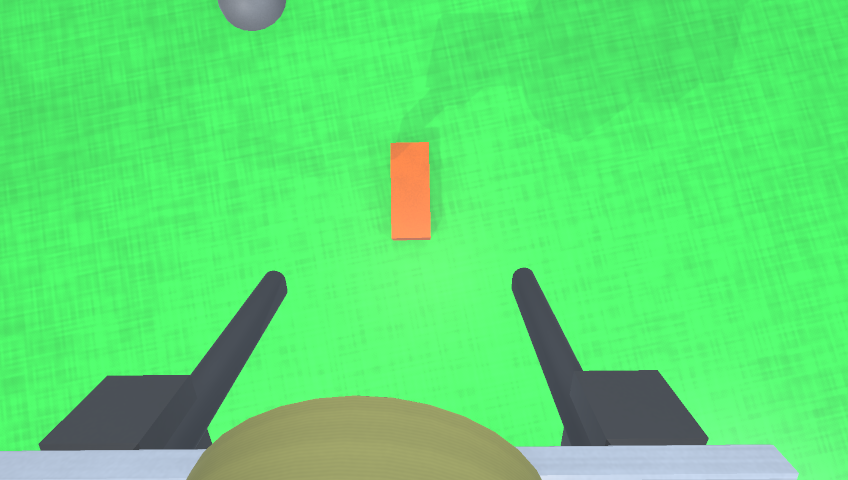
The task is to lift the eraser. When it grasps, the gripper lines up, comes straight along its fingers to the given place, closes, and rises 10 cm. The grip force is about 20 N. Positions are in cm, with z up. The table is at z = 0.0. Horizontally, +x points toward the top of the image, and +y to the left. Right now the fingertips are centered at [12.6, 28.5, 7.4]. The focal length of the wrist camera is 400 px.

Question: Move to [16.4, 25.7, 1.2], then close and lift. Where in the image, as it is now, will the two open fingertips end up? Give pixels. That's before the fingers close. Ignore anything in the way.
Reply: [386, 207] and [538, 205]

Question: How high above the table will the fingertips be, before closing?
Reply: 1.2 cm

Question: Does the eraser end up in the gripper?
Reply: No.

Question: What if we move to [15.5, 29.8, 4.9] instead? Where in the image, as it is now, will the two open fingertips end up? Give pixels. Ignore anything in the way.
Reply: [278, 214] and [465, 211]

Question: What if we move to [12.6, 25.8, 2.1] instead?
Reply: [382, 282] and [544, 280]
